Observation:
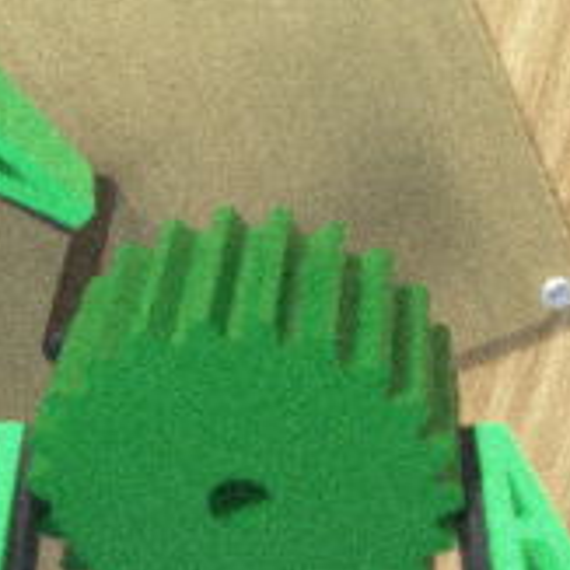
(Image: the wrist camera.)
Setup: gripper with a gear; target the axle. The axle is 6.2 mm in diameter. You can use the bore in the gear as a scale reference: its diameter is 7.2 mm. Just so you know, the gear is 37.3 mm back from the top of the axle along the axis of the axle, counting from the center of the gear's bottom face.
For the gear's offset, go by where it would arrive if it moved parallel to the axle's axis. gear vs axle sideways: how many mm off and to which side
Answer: 26.4 mm, right
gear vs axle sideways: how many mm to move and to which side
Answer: 26.4 mm, left
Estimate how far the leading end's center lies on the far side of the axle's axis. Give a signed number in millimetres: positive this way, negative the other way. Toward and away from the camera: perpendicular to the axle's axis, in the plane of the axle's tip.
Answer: -27.0
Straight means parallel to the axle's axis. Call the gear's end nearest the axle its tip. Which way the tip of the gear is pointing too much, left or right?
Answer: It points too much to the right.
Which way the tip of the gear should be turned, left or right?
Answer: It should be turned to the left.
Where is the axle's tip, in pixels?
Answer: (60, 353)
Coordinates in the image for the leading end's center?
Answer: (260, 381)
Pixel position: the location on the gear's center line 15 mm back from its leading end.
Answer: (248, 461)
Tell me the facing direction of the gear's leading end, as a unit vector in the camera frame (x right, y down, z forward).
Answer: [0.09, -0.64, 0.77]
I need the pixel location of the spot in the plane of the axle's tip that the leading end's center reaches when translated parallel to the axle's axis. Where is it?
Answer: (267, 225)
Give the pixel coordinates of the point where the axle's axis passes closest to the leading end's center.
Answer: (20, 517)
